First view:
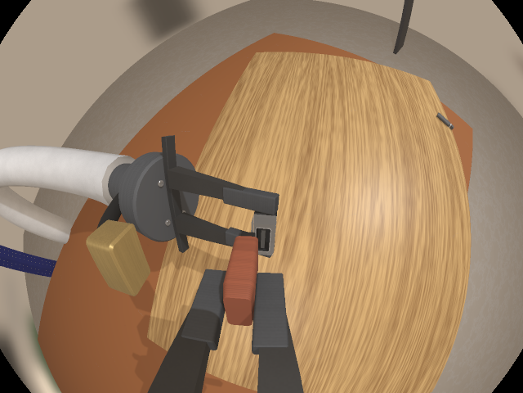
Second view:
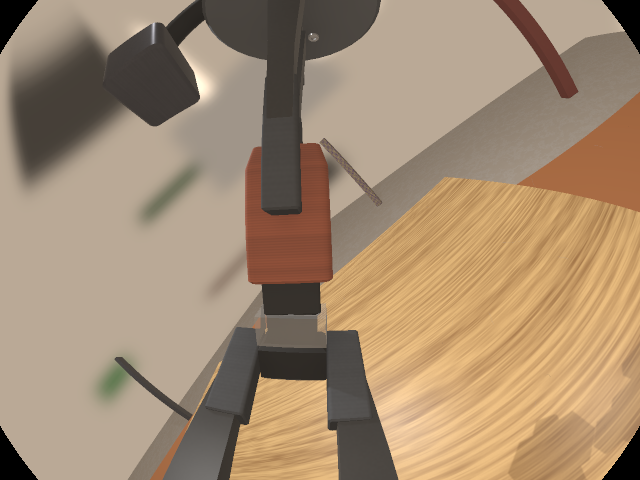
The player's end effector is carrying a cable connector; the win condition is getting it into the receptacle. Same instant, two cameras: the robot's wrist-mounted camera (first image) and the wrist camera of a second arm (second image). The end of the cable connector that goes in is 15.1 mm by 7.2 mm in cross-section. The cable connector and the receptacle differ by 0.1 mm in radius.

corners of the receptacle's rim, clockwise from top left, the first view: [256, 227], [270, 229], [268, 251], [255, 250]
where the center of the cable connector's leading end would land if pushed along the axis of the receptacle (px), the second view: [293, 319]
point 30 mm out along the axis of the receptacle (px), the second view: [290, 211]
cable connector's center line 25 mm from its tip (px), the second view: [288, 219]
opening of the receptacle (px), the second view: [292, 310]
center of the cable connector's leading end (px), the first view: [248, 243]
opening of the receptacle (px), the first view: [262, 240]

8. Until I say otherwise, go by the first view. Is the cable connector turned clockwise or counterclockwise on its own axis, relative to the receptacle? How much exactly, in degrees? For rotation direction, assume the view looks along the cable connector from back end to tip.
counterclockwise, 2°

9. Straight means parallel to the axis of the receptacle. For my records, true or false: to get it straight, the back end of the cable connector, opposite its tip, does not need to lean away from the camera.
False

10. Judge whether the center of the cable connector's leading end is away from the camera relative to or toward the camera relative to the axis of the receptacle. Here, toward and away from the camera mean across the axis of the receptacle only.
away

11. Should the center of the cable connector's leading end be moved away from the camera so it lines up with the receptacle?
no
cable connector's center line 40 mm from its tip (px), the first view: [239, 304]
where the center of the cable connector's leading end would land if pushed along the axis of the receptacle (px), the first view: [249, 240]
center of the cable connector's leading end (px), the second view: [293, 310]
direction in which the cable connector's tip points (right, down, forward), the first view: [0.03, -0.36, 0.93]
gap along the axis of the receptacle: 2.8 mm
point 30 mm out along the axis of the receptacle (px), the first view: [255, 282]

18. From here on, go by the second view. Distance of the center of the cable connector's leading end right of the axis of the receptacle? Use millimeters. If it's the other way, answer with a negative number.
0.2
